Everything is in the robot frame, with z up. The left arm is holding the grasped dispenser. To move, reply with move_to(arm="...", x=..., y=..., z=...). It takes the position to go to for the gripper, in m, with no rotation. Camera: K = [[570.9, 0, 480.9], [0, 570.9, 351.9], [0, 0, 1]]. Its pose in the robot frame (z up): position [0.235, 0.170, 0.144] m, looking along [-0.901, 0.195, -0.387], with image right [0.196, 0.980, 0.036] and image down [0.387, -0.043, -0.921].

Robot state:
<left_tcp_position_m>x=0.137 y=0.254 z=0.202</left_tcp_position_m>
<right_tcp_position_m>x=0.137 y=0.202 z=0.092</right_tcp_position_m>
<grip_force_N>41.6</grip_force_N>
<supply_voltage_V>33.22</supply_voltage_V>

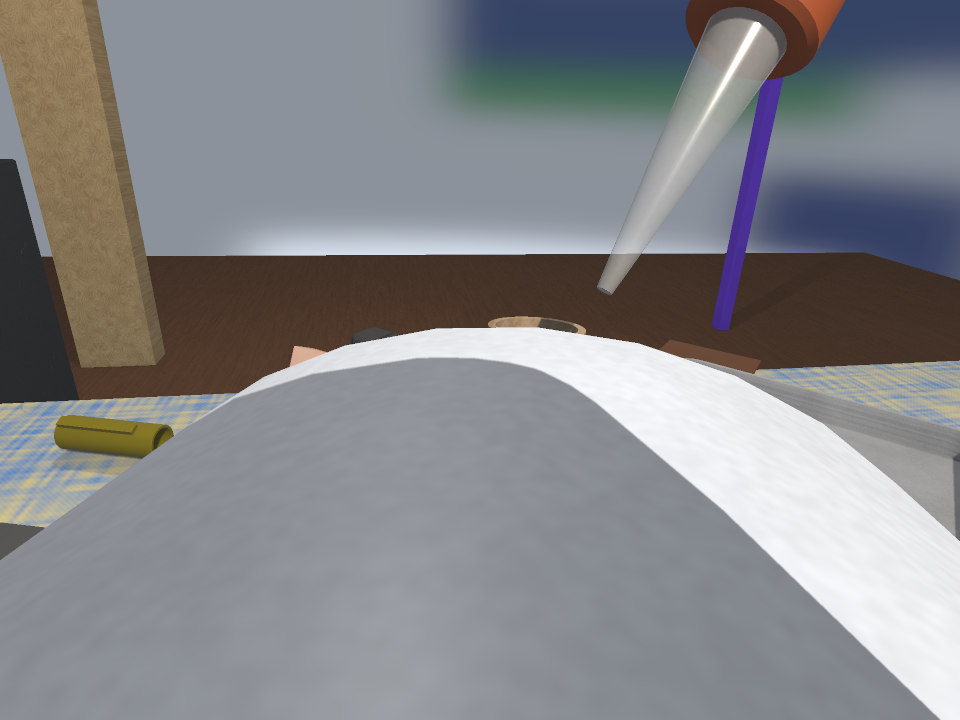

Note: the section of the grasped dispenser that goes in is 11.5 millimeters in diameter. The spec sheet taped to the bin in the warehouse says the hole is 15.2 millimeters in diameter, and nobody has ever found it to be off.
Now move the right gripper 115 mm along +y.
move_to(arm="right", x=0.137, y=0.317, z=0.092)
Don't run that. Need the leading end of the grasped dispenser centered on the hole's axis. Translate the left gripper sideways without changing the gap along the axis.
move_to(arm="left", x=0.113, y=0.252, z=0.199)
